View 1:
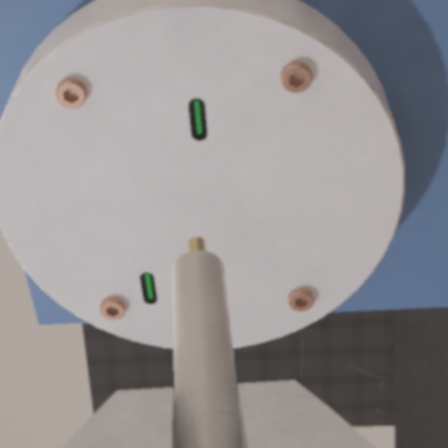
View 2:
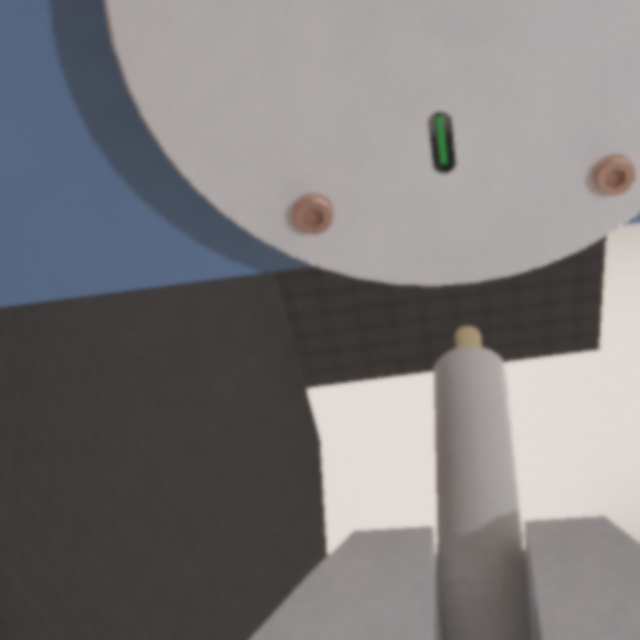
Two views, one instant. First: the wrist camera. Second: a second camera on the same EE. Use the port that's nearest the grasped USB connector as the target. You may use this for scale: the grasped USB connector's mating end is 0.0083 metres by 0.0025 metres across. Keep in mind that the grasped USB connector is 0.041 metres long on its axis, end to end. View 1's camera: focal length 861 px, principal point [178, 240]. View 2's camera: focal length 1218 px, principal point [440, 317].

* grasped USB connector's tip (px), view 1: [197, 259]
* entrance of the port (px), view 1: [198, 119]
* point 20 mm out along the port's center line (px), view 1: [194, 179]
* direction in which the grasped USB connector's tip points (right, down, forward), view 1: [-0.02, -0.58, 0.81]
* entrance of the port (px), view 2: [442, 143]
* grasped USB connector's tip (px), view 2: [468, 358]
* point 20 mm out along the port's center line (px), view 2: [456, 220]
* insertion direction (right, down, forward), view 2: [-0.08, -0.56, 0.83]
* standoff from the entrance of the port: 44 mm
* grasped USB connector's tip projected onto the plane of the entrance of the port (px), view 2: [433, 158]
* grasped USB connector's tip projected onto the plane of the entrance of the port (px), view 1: [204, 109]

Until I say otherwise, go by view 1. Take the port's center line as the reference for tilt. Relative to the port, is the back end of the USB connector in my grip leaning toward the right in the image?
Yes

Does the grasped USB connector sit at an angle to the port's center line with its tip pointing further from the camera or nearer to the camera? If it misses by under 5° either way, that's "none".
none

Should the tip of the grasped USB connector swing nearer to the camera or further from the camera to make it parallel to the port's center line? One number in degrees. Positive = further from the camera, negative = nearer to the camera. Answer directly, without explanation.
-1

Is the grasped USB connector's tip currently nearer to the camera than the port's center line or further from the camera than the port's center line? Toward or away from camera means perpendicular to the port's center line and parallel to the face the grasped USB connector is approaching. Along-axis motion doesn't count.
nearer

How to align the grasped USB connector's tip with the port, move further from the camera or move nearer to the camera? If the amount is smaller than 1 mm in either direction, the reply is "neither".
further
